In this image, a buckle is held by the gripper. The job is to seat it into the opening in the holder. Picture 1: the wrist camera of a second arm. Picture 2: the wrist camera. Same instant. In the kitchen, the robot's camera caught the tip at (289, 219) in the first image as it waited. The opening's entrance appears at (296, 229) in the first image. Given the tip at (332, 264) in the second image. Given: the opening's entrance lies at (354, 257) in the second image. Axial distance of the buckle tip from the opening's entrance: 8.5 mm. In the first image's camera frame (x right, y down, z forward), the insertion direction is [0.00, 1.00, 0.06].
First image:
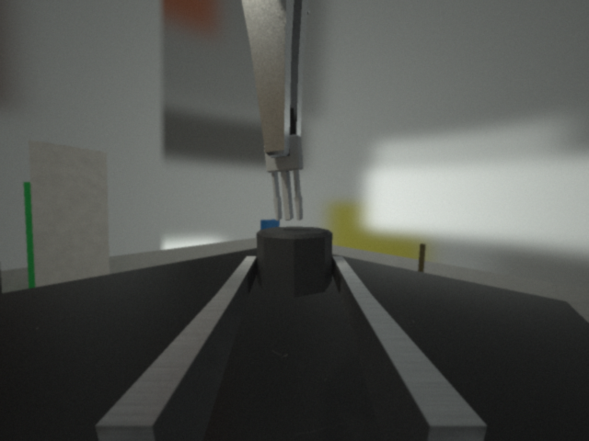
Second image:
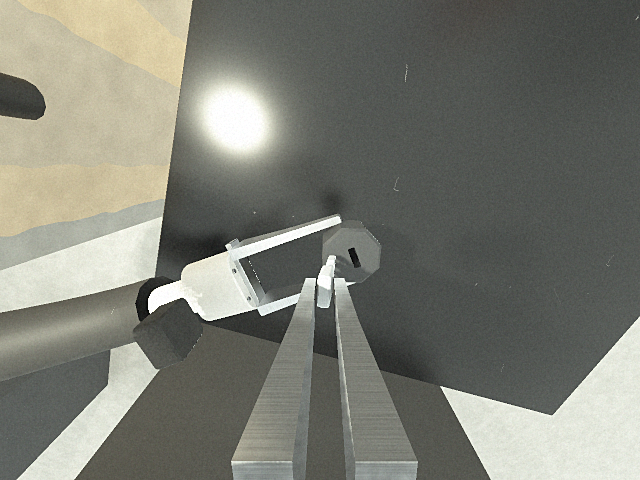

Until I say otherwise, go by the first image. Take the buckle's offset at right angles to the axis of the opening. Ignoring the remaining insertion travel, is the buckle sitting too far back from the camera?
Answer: No.
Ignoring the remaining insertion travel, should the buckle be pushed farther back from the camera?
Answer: Yes.
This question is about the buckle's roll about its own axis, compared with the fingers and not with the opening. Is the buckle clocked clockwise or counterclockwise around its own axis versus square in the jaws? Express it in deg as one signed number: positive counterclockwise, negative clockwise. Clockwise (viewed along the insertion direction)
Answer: -4.0
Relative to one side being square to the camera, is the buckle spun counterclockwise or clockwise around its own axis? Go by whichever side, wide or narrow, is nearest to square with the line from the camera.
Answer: Clockwise
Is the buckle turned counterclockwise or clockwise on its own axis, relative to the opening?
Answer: Clockwise
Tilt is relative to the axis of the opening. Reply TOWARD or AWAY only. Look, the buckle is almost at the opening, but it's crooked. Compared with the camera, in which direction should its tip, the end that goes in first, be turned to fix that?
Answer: TOWARD
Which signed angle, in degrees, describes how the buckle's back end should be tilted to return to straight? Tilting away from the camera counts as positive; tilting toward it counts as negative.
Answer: +7.8°
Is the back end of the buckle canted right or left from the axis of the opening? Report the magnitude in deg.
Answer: 4.8° left
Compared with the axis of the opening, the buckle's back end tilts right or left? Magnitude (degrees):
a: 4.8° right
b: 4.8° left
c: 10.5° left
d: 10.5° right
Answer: b
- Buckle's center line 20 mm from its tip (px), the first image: (286, 187)
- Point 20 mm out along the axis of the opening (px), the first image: (296, 201)
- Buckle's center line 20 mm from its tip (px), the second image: (329, 274)
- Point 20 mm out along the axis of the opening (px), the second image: (358, 267)
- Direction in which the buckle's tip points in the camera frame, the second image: [0.15, -0.24, 0.96]
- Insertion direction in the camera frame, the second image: [0.00, -0.27, 0.96]
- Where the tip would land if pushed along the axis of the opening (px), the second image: (331, 261)
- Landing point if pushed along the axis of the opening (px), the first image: (289, 233)
